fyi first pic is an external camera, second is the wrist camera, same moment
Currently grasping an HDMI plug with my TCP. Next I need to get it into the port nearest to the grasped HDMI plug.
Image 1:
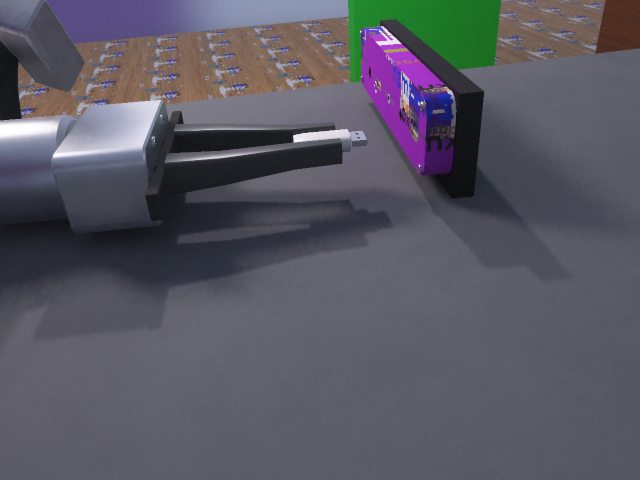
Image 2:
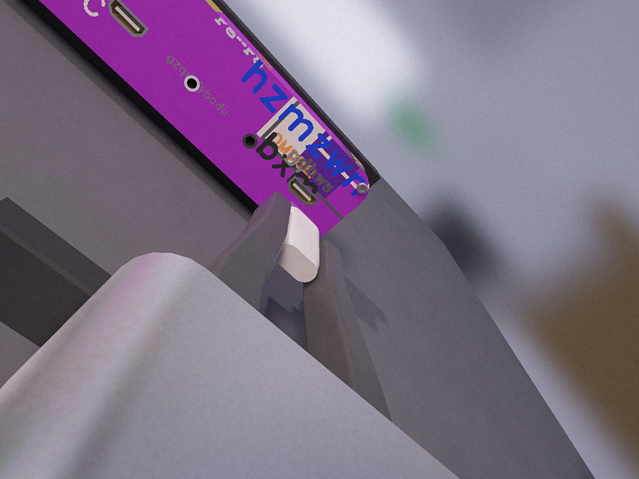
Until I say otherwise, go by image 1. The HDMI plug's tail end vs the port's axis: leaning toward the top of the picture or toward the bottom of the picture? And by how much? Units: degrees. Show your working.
Tip at (365, 138)
10 mm back along its center line: (347, 140)
If it were straight, that would be at (347, 140)
The difference has a component of 0.0 px toward the top of the picture
At about 1.78 px/mm, that's 0.0 / 1.78 = 0.0 mm
Its tail end leans asin(0.0 / 10) = 0° that way
So: 0°
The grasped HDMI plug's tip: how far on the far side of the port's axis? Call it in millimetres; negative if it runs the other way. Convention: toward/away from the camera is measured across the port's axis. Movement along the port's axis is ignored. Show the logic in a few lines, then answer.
Image 1: tip at (365, 138), port at (414, 134)
Image 2: tip at (299, 215), port at (301, 192)
Let g be the gap along the axis, d the offset away from image 1's camera, and s the offset downward in image 1
s ≈ 0.0 mm
In image 1 it looks 27.7 mm out along the axis: 0.97 g + 0.25 d = 27.7
In image 2 it looks -0.1 mm across the axis (right is positive): -0.94 d - 0.33 s = -0.1
Solving: g = 28.5 mm, d = 0.1 mm
So: 0.1
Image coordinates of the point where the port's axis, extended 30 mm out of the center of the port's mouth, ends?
(362, 138)
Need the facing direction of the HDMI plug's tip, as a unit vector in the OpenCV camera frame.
[0.99, -0.10, 0.07]
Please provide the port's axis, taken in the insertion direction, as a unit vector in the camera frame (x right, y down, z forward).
[0.99, -0.11, 0.07]
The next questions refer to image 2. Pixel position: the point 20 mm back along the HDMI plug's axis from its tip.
(298, 236)
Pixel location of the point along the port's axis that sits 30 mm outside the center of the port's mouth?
(300, 217)
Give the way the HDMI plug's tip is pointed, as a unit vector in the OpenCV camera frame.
[-0.01, -0.43, 0.90]
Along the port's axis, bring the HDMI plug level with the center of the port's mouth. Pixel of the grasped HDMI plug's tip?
(301, 192)
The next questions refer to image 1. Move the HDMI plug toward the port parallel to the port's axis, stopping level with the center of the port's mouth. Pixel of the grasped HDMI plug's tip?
(414, 134)
